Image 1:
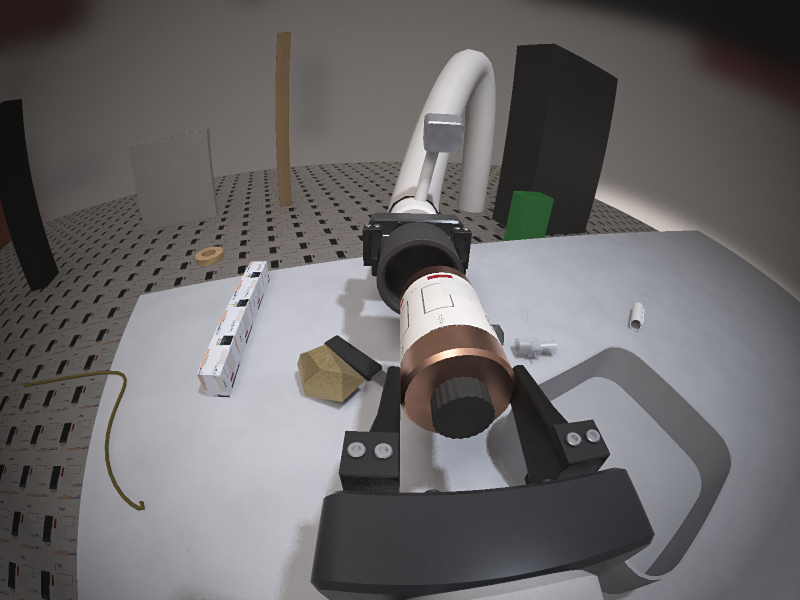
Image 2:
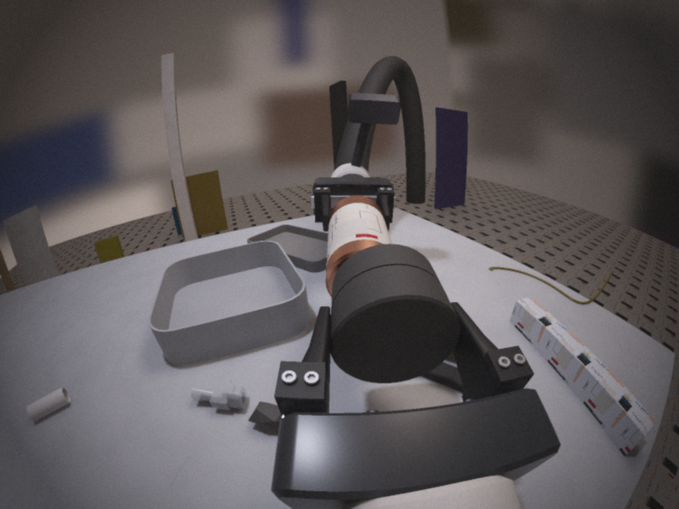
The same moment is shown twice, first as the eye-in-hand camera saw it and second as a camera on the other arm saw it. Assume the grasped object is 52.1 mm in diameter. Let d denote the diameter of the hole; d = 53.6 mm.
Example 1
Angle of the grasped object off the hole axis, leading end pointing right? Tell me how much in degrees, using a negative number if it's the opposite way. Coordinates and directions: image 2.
0
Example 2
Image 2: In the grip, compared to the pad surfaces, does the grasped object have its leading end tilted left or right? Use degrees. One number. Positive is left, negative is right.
0
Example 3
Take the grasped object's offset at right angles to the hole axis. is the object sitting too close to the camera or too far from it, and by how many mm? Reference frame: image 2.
too far from the camera, 4.1 mm
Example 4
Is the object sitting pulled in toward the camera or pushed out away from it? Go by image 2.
Pushed out away from the camera, 4.1 mm.
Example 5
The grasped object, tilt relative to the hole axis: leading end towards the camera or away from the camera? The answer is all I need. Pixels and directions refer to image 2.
Away
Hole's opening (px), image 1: (420, 281)
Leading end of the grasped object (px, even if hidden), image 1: (437, 299)
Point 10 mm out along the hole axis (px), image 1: (421, 287)
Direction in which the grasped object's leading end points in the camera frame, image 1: [0.00, -0.44, 0.90]
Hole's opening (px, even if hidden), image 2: (384, 290)
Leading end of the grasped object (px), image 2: (364, 284)
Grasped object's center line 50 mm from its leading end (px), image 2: (359, 245)
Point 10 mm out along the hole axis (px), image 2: (382, 280)
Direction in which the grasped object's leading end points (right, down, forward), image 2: [0.01, 0.54, -0.84]
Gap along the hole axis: 15.5 mm
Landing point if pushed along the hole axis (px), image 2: (366, 298)
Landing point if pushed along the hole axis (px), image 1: (435, 289)
